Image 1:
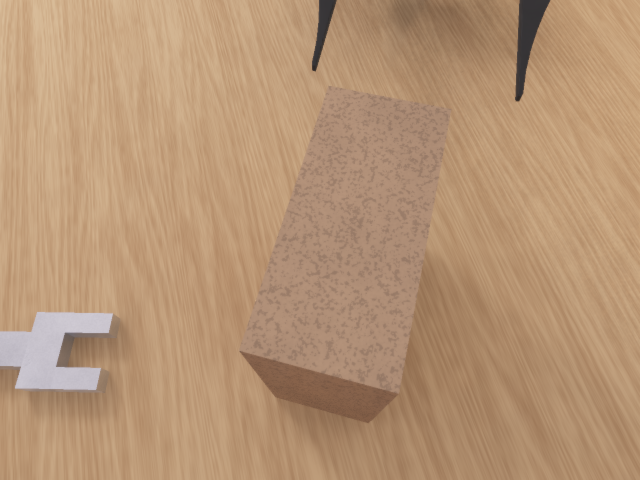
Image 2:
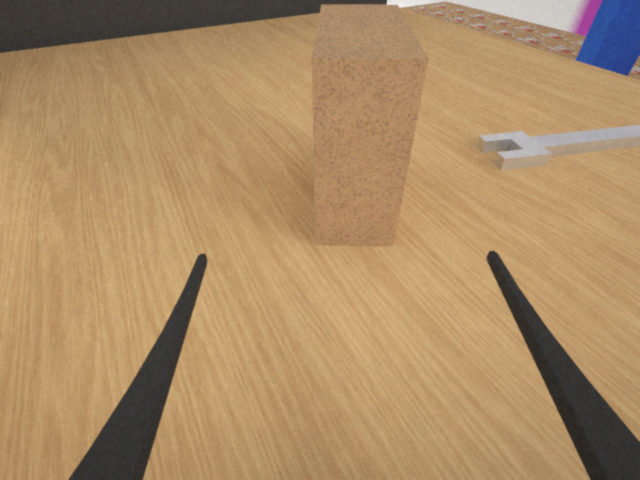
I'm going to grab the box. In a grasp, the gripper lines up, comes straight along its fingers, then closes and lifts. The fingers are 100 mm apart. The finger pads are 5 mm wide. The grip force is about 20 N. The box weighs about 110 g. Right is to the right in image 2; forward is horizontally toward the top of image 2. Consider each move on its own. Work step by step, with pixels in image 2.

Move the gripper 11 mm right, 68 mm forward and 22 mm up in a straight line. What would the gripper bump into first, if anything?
Path of the gripper's tip: (347, 255) to (366, 114)
Height above the table: 51 mm to 72 mm
Nothing is in the way.
Answer: Nothing

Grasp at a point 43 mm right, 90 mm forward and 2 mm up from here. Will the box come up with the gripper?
Open fingertips: (325, 133) and (511, 131)
Their height above the table: 52 mm
Way in: a finger hits the box at (326, 161).
Answer: No.

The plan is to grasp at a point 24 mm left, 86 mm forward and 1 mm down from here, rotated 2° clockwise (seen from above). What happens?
Open fingertips: (200, 140) and (387, 141)
Their height above the table: 49 mm
Way in: a finger hits the box at (397, 174).
Answer: A finger hits the box on the way in.

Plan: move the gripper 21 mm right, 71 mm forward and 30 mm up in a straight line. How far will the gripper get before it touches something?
Path of the gripper's tip: (347, 255) to (390, 92)
Height above the table: 51 mm to 81 mm
Nothing is in the way.
Answer: All the way
